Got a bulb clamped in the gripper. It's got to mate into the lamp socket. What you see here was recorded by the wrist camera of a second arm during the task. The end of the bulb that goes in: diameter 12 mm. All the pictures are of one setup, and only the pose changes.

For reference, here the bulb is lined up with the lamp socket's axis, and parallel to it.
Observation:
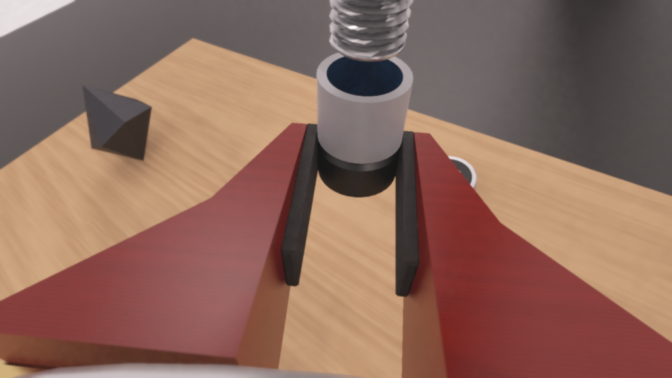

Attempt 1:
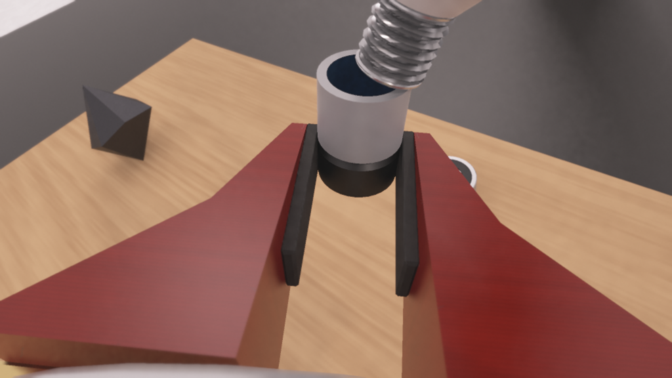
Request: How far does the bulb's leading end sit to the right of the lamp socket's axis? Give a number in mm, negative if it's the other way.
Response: 4
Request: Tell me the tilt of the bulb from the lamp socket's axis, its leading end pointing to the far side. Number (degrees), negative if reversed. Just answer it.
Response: -3
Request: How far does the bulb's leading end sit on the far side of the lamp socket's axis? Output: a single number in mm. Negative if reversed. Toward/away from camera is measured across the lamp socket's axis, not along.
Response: -1

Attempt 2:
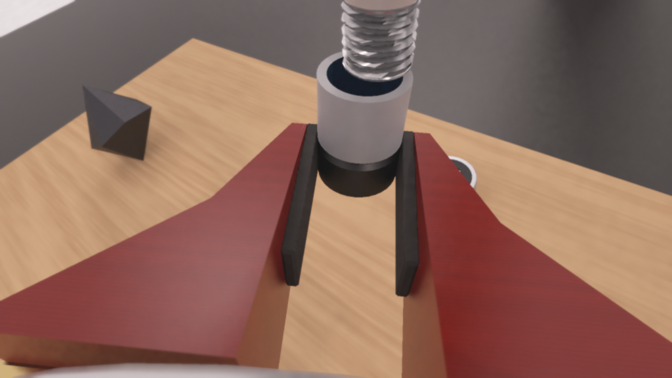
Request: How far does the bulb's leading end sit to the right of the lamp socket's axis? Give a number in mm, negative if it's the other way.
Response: 2
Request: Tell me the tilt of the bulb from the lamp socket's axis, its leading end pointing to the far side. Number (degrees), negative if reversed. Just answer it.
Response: 1
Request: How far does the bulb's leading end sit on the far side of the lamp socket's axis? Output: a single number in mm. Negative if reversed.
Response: 3

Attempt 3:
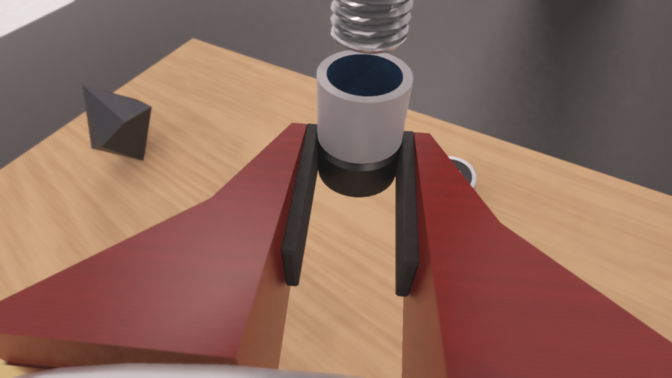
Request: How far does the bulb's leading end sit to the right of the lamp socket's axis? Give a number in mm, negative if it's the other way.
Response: 0
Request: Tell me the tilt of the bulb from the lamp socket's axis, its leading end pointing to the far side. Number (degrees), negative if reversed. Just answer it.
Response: 0
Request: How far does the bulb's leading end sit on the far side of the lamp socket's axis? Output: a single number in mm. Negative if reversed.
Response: 0

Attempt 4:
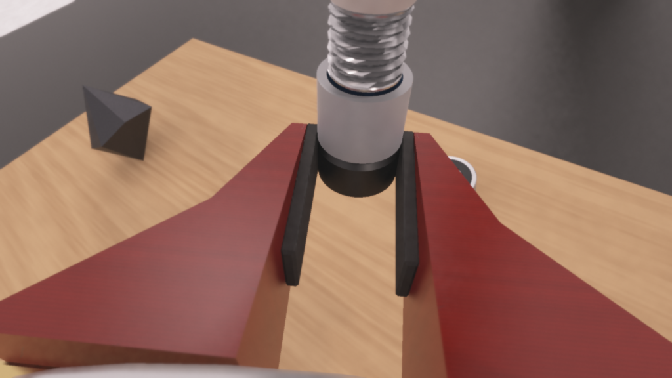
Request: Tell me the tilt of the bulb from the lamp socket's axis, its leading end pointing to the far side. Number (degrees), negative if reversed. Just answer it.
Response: 0
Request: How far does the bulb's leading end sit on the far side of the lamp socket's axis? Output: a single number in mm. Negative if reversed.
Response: -3

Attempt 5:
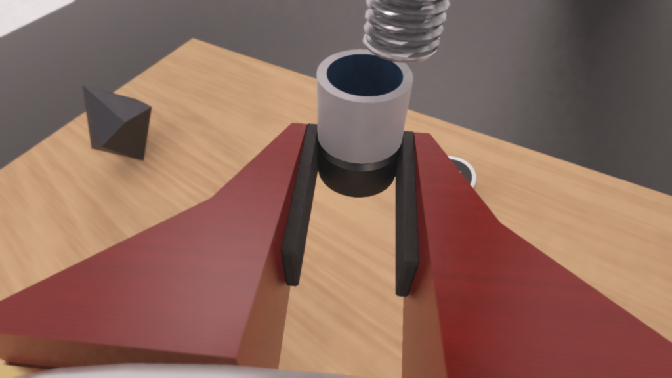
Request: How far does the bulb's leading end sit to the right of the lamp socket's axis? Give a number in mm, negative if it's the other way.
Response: 5
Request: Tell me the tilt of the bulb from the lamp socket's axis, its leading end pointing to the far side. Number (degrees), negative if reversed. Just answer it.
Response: -2

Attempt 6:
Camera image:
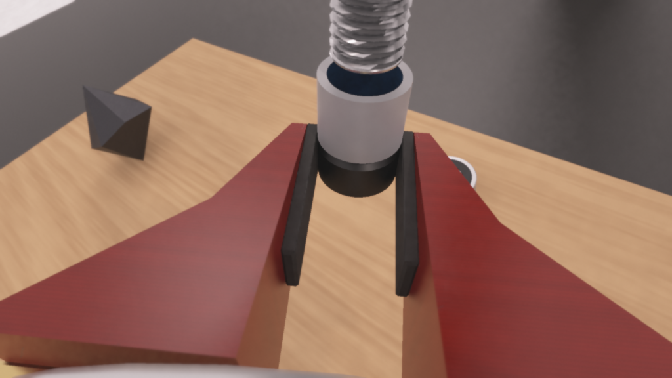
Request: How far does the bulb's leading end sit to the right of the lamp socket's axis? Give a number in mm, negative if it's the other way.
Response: 0
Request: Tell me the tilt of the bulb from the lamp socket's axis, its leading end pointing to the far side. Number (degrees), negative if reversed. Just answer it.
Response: 0
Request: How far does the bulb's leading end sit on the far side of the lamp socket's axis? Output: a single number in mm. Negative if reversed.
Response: 0

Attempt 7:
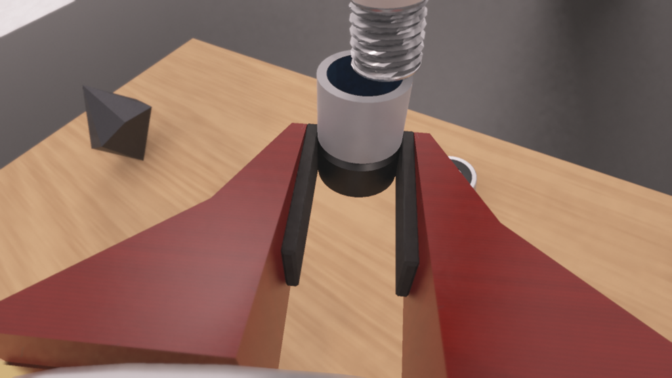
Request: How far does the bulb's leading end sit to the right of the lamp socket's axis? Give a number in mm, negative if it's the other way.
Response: 3
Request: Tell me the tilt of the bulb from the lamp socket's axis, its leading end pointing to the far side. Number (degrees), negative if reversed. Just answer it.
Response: 0
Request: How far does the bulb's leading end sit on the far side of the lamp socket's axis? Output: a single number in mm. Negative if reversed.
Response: 3
